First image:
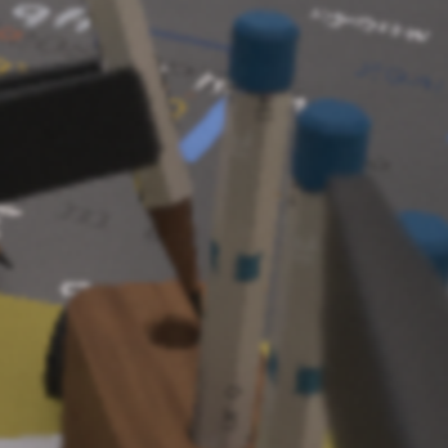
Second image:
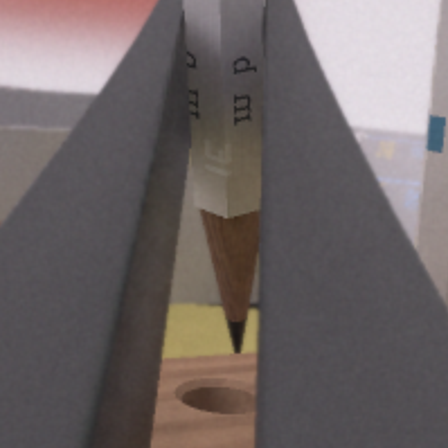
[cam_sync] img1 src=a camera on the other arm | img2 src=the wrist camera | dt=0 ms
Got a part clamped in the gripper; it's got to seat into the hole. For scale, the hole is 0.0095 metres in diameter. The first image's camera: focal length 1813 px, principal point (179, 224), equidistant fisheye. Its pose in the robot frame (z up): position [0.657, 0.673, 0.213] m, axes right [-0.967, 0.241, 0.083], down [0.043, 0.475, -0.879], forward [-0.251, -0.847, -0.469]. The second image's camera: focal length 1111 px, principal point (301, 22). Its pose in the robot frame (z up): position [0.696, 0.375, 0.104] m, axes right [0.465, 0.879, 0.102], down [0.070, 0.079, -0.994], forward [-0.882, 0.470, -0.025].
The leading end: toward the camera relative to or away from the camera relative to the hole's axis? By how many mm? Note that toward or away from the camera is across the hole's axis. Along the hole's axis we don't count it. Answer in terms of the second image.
Away, 4.3 mm
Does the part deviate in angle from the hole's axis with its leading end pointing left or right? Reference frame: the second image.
Right
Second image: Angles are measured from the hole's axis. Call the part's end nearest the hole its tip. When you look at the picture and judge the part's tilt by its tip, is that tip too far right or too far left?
The tip is too far right.
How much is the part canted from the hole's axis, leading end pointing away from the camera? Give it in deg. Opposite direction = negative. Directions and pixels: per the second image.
22
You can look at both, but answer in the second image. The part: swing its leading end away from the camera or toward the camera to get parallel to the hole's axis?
Toward
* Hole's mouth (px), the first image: (174, 331)
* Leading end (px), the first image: (200, 320)
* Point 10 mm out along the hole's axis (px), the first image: (179, 279)
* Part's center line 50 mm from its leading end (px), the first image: (118, 26)
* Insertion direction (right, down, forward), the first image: [-0.08, 0.88, 0.47]
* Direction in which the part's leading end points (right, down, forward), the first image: [0.26, 0.92, 0.28]
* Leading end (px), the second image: (237, 351)
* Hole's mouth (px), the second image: (223, 395)
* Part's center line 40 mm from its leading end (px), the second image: (227, 41)
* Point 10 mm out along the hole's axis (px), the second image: (232, 308)
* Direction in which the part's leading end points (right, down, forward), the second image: [0.00, 0.92, 0.39]
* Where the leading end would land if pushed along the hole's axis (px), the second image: (234, 382)
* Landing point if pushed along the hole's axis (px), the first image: (198, 339)
